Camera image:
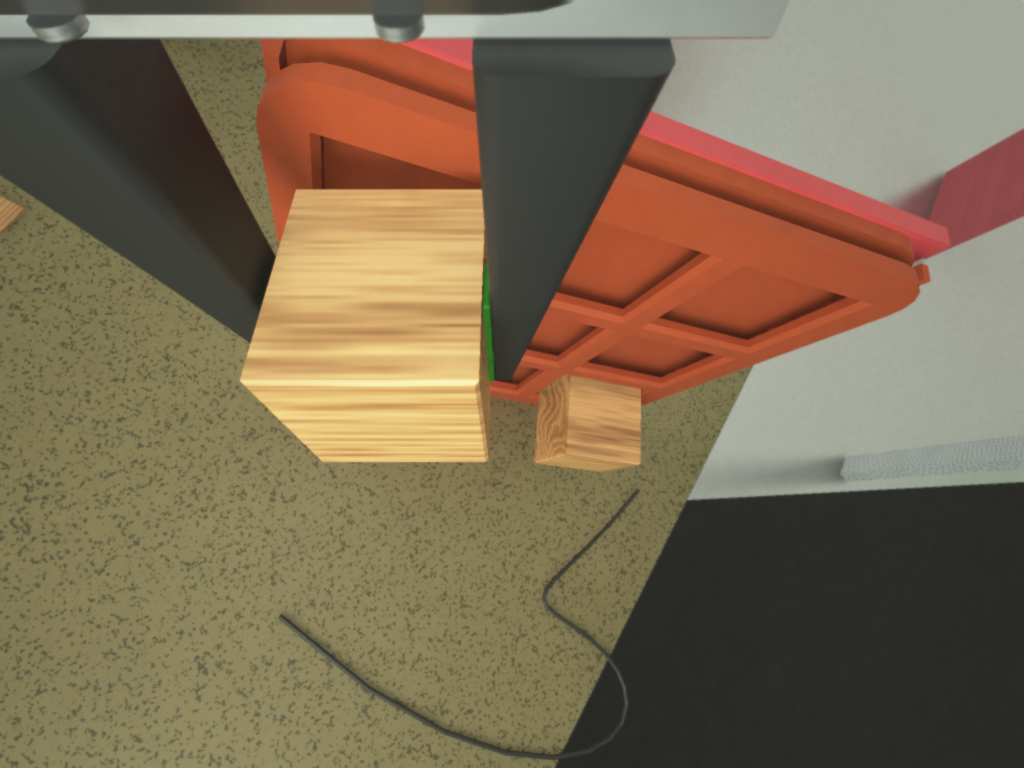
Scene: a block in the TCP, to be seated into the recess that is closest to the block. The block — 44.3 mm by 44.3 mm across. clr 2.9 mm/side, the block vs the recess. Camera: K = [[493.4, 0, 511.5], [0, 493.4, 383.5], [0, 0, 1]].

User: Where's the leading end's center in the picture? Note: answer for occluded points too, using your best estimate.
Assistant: [408, 253]
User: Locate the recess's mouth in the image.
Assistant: [410, 227]
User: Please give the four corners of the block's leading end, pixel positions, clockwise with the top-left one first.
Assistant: [301, 189], [482, 189], [489, 301], [352, 301]
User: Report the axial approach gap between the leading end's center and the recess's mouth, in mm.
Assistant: 12.2
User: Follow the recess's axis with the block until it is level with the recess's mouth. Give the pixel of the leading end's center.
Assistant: [415, 215]
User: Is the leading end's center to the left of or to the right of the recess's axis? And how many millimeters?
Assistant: 0.6 mm right
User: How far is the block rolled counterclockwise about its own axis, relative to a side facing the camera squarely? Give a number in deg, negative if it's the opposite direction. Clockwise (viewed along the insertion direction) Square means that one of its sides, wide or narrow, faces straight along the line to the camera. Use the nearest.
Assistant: 15.4
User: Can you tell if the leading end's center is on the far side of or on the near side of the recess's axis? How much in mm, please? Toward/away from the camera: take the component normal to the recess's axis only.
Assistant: 6.6 mm to the near side
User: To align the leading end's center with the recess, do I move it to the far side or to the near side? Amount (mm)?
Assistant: 6.6 mm to the far side
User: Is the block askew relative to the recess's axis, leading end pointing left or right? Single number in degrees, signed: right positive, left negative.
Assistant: -1.5
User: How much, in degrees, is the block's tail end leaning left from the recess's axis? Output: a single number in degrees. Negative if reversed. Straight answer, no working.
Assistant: -1.5
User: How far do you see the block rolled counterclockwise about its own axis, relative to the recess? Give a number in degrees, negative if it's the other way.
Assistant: 20.0
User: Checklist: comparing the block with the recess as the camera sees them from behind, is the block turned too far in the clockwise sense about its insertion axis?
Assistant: No
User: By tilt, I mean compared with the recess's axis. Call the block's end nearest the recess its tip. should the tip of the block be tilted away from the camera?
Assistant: no
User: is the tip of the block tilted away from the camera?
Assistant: yes
